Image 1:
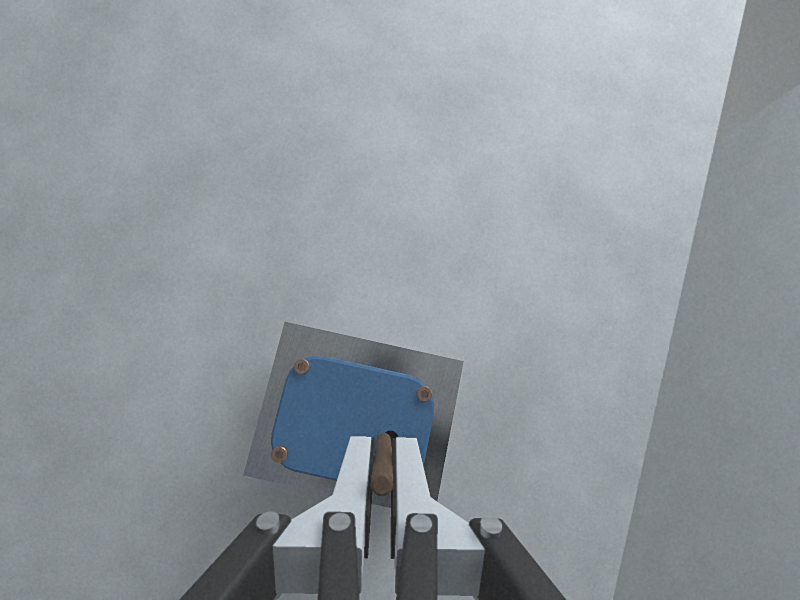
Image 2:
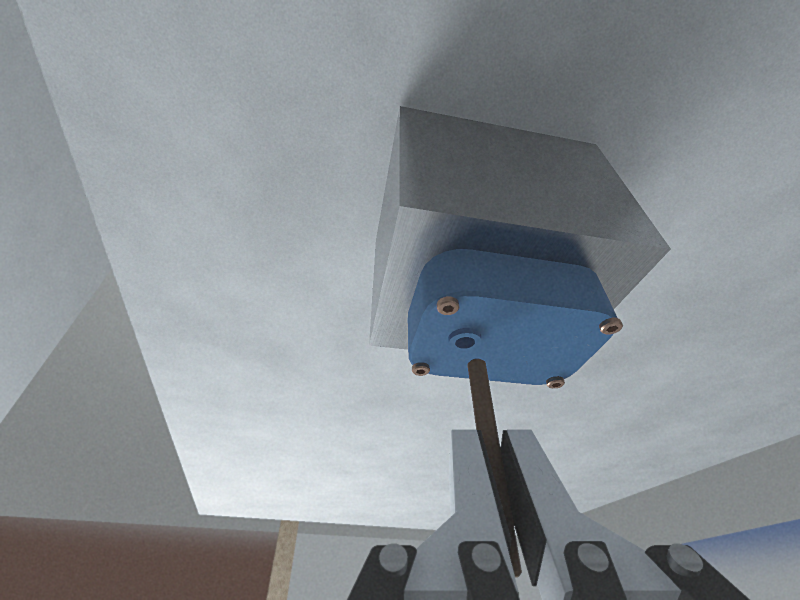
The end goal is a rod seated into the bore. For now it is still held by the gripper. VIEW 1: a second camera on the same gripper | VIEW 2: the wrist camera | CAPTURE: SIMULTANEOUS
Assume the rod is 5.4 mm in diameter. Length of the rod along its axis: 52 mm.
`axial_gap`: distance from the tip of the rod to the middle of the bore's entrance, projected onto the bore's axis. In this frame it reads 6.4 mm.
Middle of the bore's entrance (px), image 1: (390, 438)
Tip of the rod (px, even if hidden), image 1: (383, 440)
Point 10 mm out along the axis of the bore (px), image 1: (390, 444)
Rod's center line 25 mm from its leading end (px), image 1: (382, 456)
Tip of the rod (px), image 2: (476, 362)
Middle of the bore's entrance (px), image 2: (465, 342)
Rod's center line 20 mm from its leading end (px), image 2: (486, 427)
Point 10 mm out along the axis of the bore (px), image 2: (469, 371)
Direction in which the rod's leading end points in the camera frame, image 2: [0.00, -0.75, 0.66]
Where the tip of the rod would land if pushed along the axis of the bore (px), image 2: (473, 344)
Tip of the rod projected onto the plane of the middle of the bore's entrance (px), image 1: (383, 436)
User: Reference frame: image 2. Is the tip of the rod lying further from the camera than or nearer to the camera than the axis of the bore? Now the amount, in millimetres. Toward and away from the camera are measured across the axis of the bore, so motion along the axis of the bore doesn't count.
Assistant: Further, 1 mm
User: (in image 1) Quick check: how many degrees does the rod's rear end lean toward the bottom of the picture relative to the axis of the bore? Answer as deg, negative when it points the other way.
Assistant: 0.0
